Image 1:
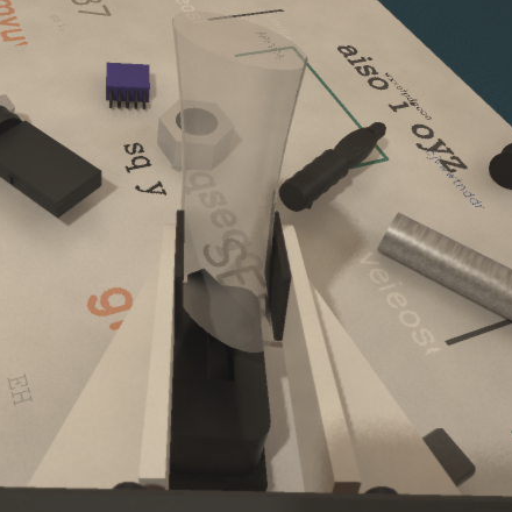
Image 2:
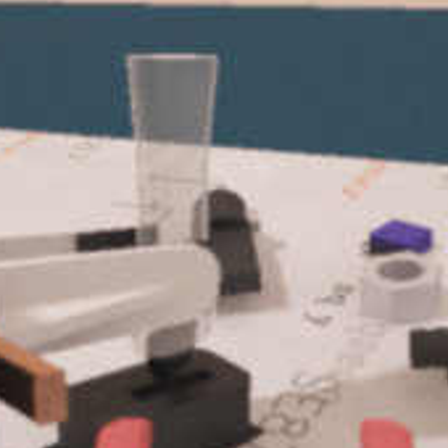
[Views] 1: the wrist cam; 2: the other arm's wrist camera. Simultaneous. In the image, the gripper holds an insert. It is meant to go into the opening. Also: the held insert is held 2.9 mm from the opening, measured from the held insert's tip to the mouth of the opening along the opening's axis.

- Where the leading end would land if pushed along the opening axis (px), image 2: (172, 380)

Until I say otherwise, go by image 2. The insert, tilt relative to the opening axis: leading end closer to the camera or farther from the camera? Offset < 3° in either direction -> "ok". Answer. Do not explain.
Closer

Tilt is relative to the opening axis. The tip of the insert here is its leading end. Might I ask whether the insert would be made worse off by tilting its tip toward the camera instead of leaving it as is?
Yes
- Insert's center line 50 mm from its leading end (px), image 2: (173, 185)

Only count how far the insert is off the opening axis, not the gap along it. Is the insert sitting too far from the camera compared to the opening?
Yes

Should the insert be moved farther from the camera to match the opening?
No
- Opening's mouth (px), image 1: (221, 341)

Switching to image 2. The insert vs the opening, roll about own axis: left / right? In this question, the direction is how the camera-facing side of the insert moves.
Right

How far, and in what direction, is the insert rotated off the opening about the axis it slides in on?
32 degrees counterclockwise
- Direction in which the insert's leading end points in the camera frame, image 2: [-0.04, 0.93, 0.37]
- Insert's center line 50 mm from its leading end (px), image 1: (227, 172)
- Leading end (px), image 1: (217, 331)
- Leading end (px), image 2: (172, 370)
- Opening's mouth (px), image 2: (171, 383)
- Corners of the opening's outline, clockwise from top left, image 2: (127, 390), (199, 367), (214, 375), (141, 400)
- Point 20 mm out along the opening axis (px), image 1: (232, 290)

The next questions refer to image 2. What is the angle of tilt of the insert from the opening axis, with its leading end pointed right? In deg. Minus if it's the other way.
0

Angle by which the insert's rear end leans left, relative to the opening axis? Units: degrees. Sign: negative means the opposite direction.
0
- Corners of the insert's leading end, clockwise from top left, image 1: (194, 314), (206, 309), (242, 348), (229, 354)
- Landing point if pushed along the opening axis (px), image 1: (216, 338)

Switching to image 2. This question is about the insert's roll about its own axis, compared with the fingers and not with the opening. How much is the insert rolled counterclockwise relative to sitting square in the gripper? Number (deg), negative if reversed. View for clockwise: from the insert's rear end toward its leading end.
32
